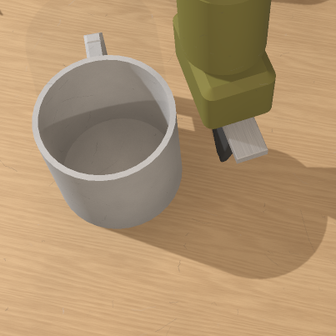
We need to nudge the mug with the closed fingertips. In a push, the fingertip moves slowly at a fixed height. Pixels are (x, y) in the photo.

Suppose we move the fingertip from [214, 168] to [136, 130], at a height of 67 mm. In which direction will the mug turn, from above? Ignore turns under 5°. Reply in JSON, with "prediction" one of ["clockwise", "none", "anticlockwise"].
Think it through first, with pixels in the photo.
In the photo, it goes mostly left.
The center of mass is at [113, 141]. Projected to the push's height, it's at [105, 115].
The push's line passes through the center of mass.
Pushing left, through the center of mass, slides it with almost no turn.
Answer: {"prediction": "none"}
